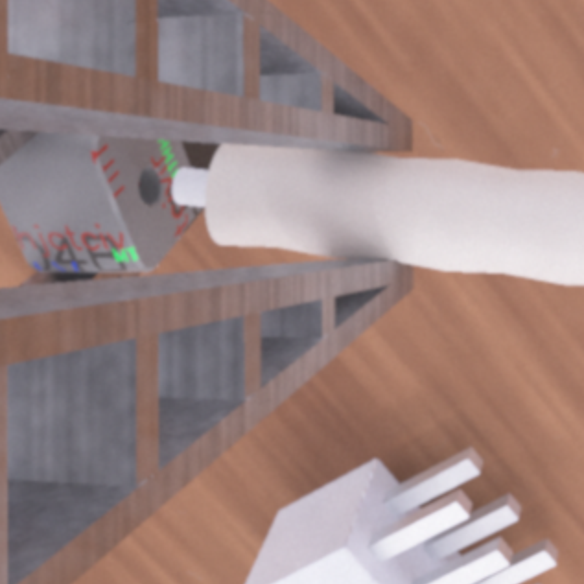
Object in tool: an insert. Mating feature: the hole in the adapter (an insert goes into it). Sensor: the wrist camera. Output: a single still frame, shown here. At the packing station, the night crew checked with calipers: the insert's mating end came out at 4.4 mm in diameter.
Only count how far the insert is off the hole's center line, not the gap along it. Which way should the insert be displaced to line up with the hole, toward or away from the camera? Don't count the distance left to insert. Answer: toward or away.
away
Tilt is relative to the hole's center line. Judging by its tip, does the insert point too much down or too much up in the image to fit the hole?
up
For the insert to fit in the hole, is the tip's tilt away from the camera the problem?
No
